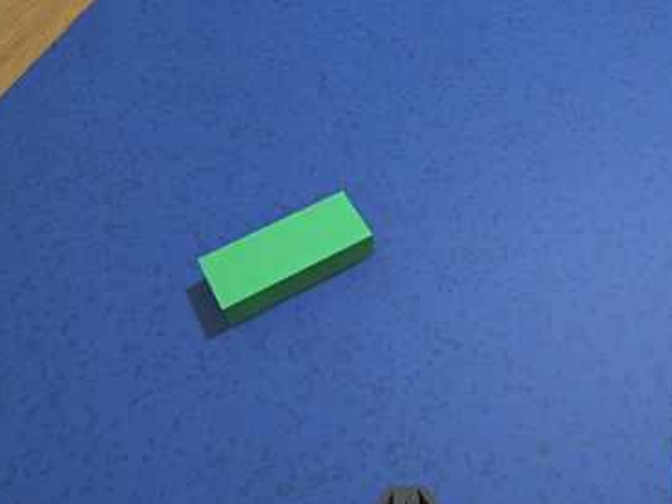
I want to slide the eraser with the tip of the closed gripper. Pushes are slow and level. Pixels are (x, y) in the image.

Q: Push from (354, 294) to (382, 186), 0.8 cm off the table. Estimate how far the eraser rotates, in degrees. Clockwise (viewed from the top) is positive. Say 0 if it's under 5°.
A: -19
